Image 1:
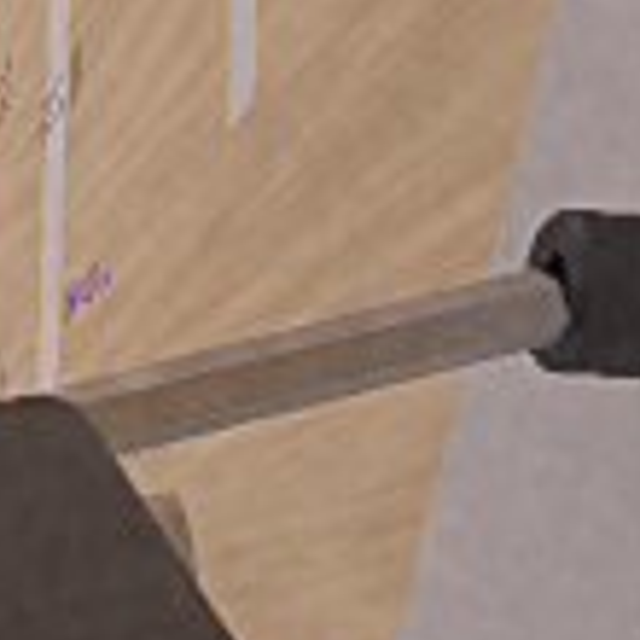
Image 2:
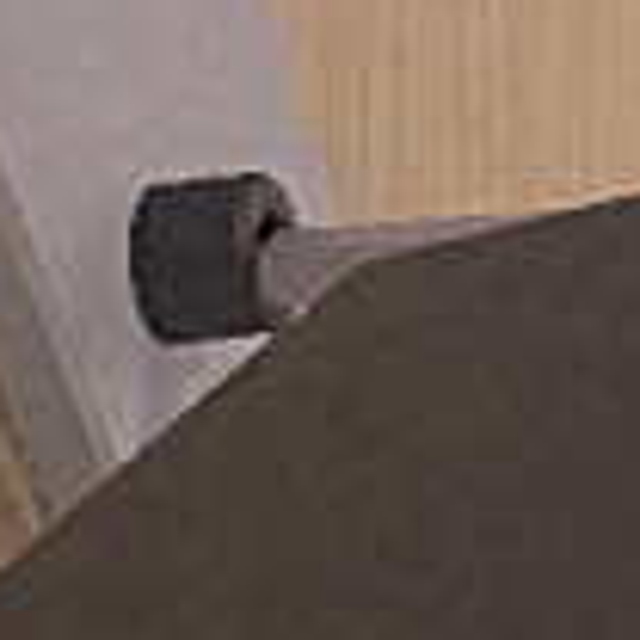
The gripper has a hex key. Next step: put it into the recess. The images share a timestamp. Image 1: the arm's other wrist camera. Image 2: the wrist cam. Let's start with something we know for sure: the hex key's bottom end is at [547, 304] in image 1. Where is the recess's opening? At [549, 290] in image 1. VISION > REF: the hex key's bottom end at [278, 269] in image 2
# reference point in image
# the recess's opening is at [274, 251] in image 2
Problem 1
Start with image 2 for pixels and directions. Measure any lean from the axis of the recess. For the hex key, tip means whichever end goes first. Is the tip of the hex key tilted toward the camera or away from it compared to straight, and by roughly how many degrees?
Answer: Away from the camera, 21°
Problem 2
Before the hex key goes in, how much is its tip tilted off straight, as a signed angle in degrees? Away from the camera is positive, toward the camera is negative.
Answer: +21°
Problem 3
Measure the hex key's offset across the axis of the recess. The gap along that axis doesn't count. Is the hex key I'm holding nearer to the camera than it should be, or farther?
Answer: It's nearer than it should be.
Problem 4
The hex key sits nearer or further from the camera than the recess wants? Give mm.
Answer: Nearer, 1.5 mm.
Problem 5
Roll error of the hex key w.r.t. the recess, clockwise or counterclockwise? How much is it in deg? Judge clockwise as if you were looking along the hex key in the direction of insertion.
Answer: 0°
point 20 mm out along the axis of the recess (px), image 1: [164, 265]
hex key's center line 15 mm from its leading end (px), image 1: [286, 371]
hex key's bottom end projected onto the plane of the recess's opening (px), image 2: [265, 271]
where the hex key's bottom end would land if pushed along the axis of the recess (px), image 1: [561, 305]
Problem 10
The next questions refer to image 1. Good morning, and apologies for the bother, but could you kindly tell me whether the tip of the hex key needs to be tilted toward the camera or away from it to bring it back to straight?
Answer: Toward
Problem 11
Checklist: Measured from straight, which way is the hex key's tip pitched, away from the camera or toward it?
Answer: The tip is pitched 14° away from the camera.
